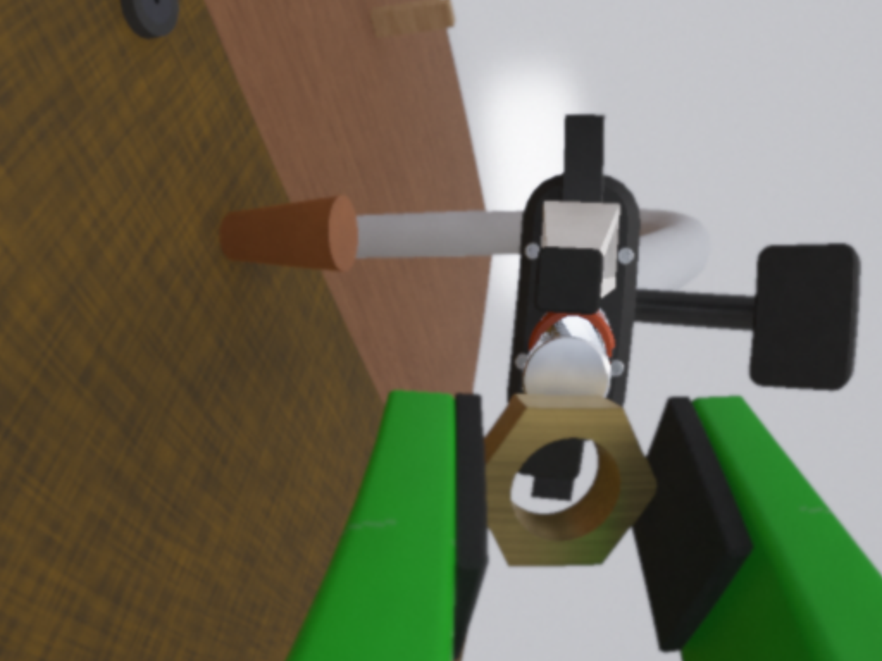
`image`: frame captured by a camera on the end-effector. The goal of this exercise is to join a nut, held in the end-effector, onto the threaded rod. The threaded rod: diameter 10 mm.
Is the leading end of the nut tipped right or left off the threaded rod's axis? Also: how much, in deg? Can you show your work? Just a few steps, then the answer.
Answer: Leading end at (549, 467)
10 mm back along its center line: (570, 495)
If it were straight, that would be at (542, 499)
The difference has a component of 27.9 px right
At about 10.94 px/mm, that's 27.9 / 10.94 = 2.6 mm
Its rear end leans asin(2.6 / 10) = 15° that way, so its leading end points left
Final answer: left, 15°
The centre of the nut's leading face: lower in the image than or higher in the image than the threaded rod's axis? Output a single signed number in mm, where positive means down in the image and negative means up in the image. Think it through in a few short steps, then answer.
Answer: Leading end at (549, 467), threaded rod at (566, 379)
Gap along the axis ≈ 2.4 mm
Pushed straight on, it lands at (550, 461)
Its miss has a component of 81.5 px down in the image
Scale that way ≈ 8.83 px/mm
Offset = 81.5 / 8.83 = 9.2 mm
Final answer: 9.2
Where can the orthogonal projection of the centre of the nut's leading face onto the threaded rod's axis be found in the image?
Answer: (565, 383)
